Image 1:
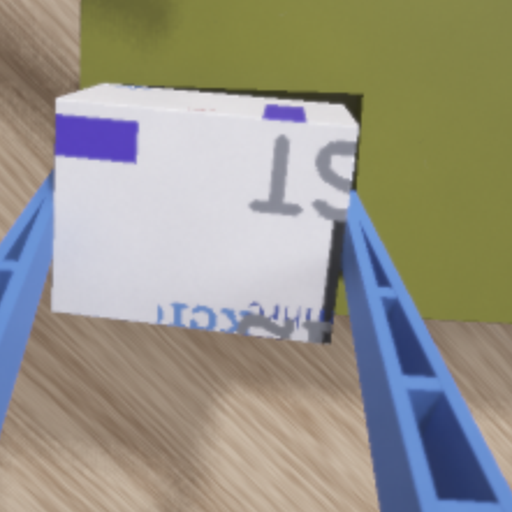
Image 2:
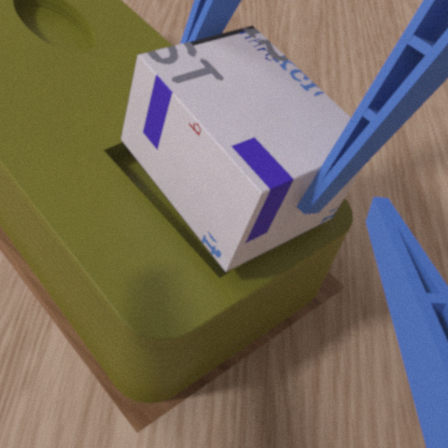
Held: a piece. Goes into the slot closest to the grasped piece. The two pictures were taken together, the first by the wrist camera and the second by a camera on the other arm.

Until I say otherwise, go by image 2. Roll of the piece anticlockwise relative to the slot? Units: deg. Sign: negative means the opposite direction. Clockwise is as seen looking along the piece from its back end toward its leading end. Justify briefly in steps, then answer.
Across its leading end, its midline runs from (175, 121) to (281, 244)
Matched to the slot, that would run from (172, 122) to (284, 242)
So it's rolled about 3° clockwise
So: -3

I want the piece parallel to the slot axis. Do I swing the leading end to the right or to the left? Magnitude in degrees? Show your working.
Leading end at (225, 179)
30 mm back along its center line: (253, 105)
If it were straight, that would be at (244, 103)
The difference has a component of 9.3 px to the right
At about 3.76 px/mm, that's 9.3 / 3.76 = 2.5 mm
Its back end leans asin(2.5 / 30) = 5° that way, so its leading end points to the left
So: 5 degrees right

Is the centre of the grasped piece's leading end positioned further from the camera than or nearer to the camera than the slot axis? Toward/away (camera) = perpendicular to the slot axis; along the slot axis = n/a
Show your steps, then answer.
Leading end at (225, 179), slot at (215, 180)
Gap along the axis ≈ 5.3 mm
Pushed straight in, it lands at (222, 190)
Its miss has a component of 8.7 px nearer to the camera
Scale that way ≈ 2.35 px/mm
Offset = 8.7 / 2.35 = 3.7 mm
So: nearer

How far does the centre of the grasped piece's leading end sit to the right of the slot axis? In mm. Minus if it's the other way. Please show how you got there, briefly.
Leading end at (225, 179), slot at (215, 180)
Gap along the axis ≈ 5.3 mm
Pushed straight in, it lands at (222, 190)
Its miss has a component of 9.0 px to the right
Scale that way ≈ 3.25 px/mm
Offset = 9.0 / 3.25 = 2.8 mm
So: 2.8
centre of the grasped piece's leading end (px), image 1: (214, 183)
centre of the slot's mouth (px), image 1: (234, 185)
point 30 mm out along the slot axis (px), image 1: (232, 212)
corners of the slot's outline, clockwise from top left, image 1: (115, 84), (363, 93), (349, 282), (113, 270)
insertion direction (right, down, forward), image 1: [0.04, -0.17, 0.98]
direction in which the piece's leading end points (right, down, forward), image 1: [0.11, -0.22, 0.97]
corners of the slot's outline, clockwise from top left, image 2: (103, 150), (212, 103), (330, 211), (219, 278)
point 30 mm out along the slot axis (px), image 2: (233, 107)
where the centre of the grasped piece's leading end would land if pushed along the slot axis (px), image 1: (215, 179)

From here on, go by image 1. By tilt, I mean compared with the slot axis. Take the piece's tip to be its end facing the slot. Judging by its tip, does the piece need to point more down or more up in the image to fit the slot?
down

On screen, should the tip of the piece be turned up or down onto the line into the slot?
down

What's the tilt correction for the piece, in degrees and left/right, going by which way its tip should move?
4° left

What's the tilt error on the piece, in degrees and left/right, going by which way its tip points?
4° right
